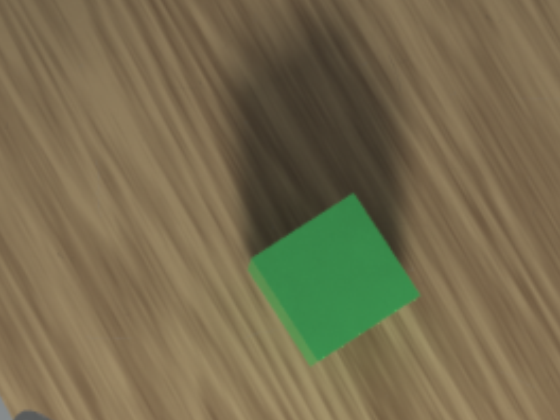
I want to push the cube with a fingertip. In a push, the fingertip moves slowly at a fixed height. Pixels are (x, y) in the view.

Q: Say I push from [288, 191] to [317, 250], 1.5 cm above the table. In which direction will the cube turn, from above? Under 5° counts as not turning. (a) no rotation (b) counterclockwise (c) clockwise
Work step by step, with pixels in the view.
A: In the view, it goes mostly down.
The center of mass is at [331, 282].
The push's line passes through the center of mass.
Pushing down, through the center of mass, slides it with almost no turn.
Answer: a
